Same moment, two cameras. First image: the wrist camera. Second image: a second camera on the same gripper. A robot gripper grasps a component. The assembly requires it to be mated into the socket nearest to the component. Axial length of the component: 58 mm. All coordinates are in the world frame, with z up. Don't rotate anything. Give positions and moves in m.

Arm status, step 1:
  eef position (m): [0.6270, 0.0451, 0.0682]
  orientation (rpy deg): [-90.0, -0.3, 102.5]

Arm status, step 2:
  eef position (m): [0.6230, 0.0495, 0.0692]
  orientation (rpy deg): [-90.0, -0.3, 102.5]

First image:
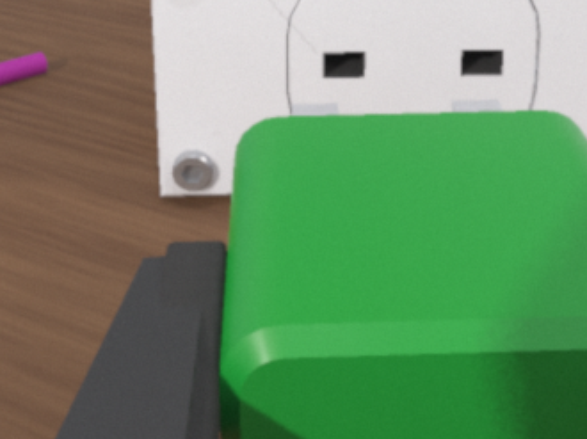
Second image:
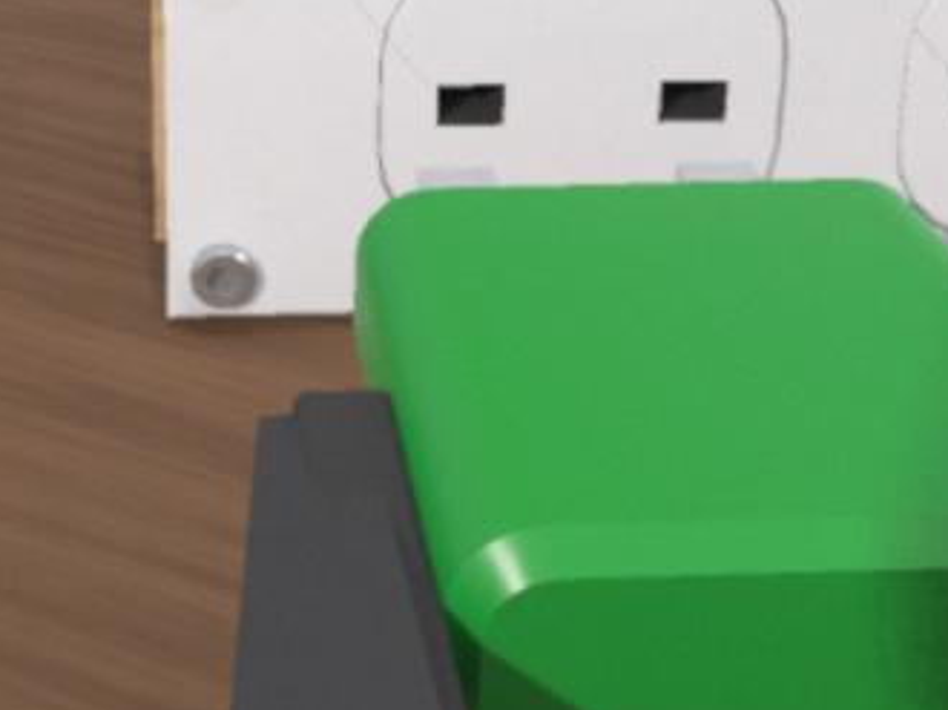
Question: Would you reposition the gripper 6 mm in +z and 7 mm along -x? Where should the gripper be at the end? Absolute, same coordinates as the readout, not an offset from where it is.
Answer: [0.6160, 0.0495, 0.0752]
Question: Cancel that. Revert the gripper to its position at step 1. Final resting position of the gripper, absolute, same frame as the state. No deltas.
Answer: [0.6270, 0.0451, 0.0682]
